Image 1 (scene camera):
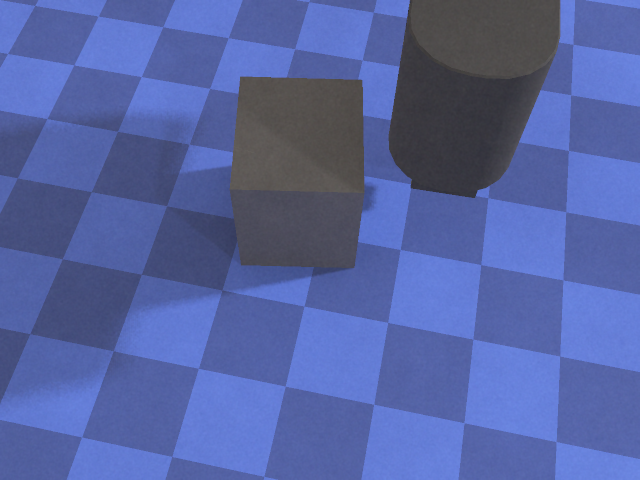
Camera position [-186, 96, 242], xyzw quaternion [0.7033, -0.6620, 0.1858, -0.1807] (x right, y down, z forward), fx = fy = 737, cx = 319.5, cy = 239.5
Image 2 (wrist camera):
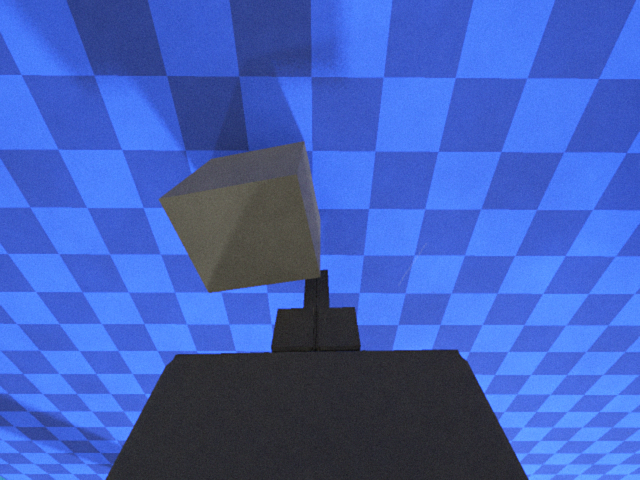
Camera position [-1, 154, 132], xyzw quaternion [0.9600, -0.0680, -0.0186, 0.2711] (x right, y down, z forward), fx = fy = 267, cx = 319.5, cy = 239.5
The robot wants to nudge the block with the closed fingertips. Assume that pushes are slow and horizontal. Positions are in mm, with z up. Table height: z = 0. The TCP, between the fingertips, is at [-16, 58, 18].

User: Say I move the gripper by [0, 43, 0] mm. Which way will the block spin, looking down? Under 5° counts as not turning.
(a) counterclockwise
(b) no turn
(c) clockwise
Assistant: a

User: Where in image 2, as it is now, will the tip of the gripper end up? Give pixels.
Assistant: [303, 211]

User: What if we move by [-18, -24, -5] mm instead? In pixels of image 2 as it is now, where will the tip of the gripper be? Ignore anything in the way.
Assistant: [293, 309]

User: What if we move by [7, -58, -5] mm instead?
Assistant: [340, 340]

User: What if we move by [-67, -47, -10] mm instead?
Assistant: [231, 334]
